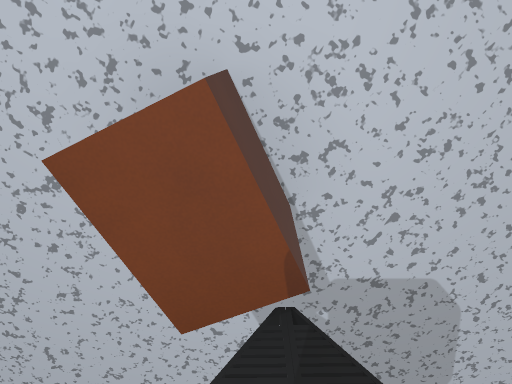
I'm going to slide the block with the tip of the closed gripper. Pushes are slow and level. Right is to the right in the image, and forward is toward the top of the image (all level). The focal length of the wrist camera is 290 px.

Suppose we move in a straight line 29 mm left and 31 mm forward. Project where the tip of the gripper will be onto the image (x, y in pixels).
(206, 250)

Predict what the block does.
It slides, and turns clockwise by about 25° (seen from above).
